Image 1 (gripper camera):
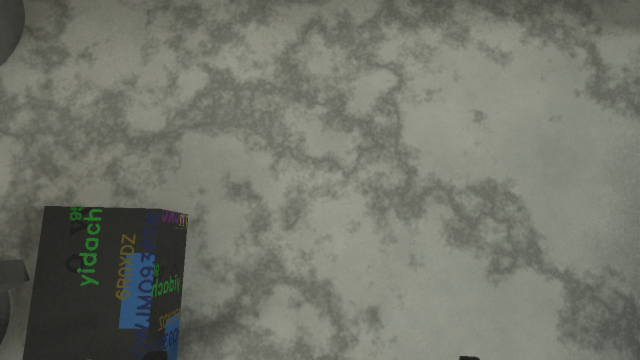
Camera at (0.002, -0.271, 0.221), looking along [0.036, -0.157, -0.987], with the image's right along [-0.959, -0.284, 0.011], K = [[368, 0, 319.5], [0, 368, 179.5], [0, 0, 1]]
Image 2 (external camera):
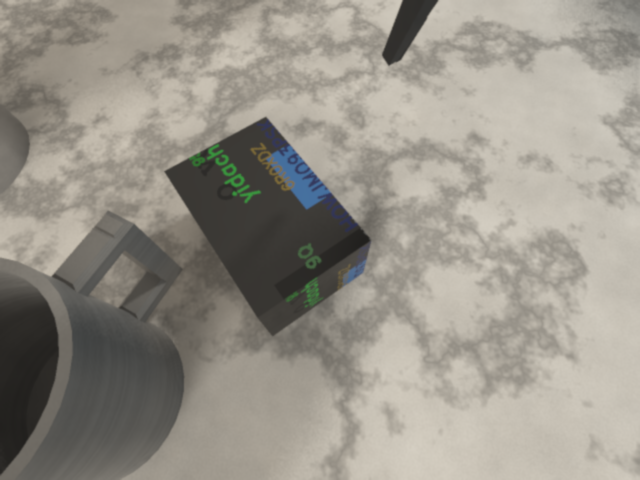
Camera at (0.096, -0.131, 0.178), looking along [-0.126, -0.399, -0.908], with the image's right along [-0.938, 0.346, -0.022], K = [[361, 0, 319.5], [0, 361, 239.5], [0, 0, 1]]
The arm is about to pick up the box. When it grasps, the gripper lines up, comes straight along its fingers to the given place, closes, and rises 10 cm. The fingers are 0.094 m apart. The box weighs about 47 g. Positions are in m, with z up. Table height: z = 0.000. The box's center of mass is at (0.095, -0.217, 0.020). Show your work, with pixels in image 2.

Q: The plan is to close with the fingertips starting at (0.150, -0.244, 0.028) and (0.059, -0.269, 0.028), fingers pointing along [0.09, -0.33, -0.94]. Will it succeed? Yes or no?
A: Open fingertips: (142, 206) and (302, 117)
Their height above the table: 0.028 m
Way in: clear.
The fingers overlap it by 0.014 m from their tips.
Width at the pads: 0.055 m
Once gripped, the pads press on it head-on.
Weight: about 47 g
Center of mass: (269, 224)
The pads can hold that.
Answer: Yes
